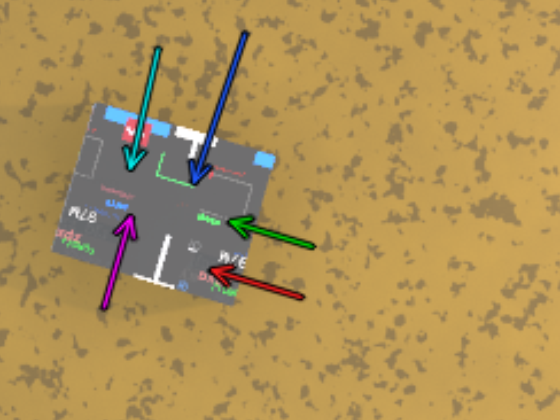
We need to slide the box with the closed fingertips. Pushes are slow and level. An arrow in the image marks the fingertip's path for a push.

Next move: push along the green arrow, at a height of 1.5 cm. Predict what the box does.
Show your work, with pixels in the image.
The push goes from (312, 246) to (231, 222).
In the image, it goes mostly left.
The center of mass is at (161, 202).
The push's line passes through the center of mass.
Pushing left, through the center of mass, slides it with almost no turn.
Answer: It slides along with almost no turn.
